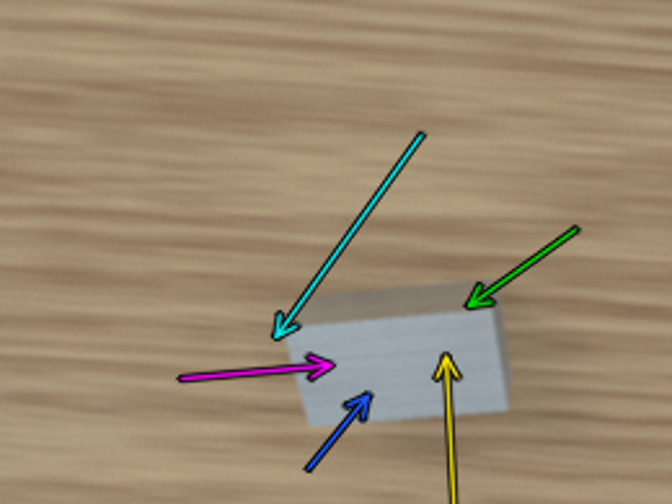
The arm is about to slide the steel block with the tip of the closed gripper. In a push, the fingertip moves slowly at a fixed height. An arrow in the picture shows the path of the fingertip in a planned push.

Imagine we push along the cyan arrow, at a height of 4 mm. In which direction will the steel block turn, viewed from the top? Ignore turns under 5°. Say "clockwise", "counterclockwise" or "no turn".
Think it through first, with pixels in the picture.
The push goes from (421, 135) to (276, 336).
In the picture, it goes mostly down.
The center of mass is at (403, 352). Projected to the push's height, it's at (404, 347).
The push's line passes left of the center of mass.
Pushing down, left of the center of mass, turns it counterclockwise.
Answer: counterclockwise
